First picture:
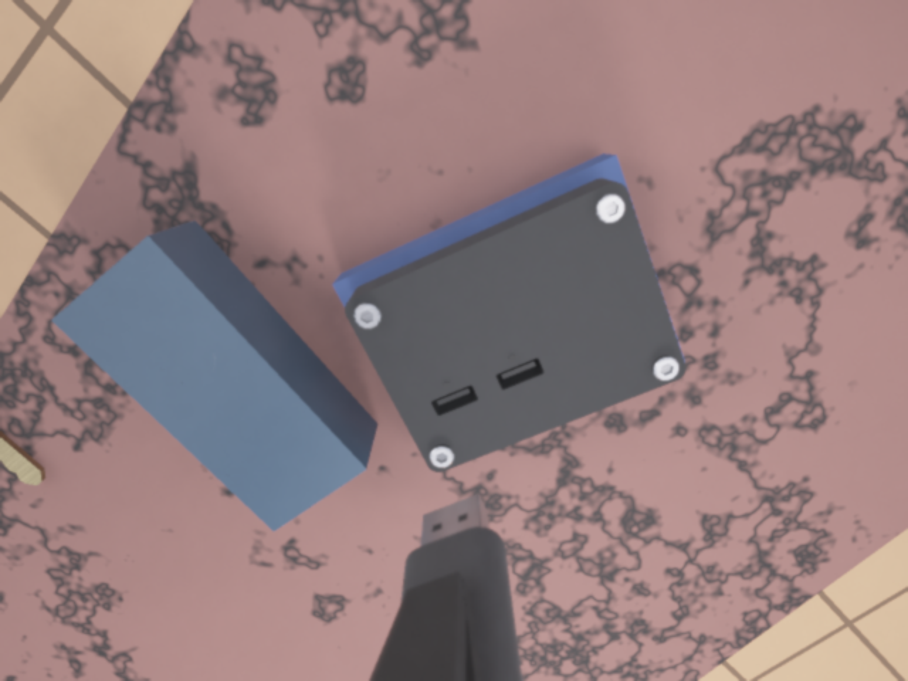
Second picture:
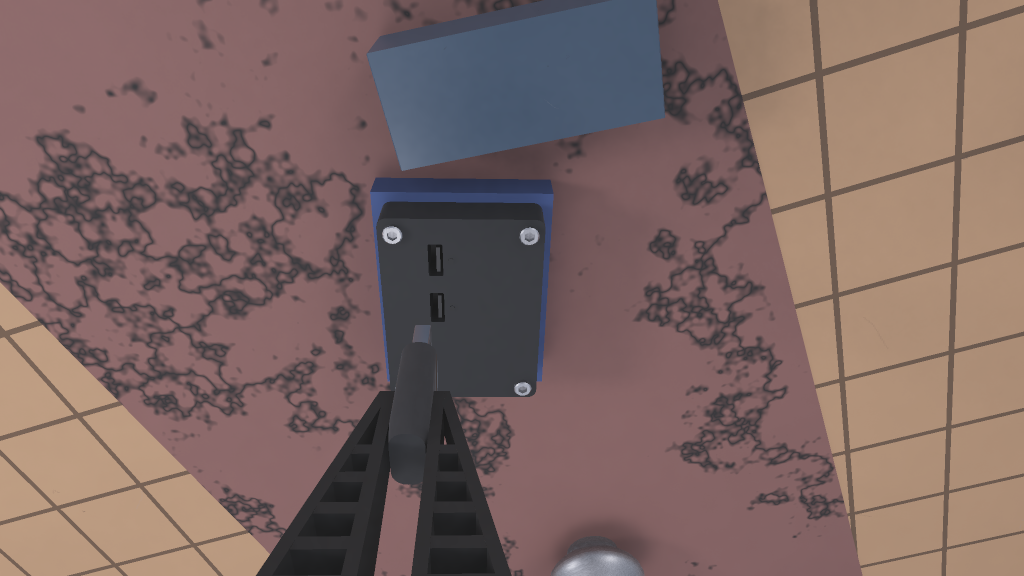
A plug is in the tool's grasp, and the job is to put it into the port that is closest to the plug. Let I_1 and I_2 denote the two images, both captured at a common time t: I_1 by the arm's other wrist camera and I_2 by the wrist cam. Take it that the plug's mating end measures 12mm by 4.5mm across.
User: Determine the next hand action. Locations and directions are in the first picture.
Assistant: It's lined up and straight, so guide it straight in.
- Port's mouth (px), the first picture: (454, 400)
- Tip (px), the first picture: (454, 512)
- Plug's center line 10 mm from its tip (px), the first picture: (455, 547)
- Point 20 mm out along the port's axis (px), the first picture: (455, 437)
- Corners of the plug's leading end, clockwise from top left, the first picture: (422, 514), (478, 492), (487, 510), (432, 531)
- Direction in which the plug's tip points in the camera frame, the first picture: [0.00, -0.34, 0.94]
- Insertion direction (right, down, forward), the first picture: [0.00, -0.34, 0.94]
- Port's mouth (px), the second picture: (435, 260)
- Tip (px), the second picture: (423, 342)
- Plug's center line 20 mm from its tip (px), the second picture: (417, 387)
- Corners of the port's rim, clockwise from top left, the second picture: (427, 244), (442, 244), (443, 276), (428, 276)
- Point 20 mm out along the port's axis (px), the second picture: (431, 290)
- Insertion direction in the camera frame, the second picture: [-0.03, -0.52, 0.86]
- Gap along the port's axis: 49.1 mm
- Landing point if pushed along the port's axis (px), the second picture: (435, 260)
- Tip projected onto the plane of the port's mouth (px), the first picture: (454, 401)
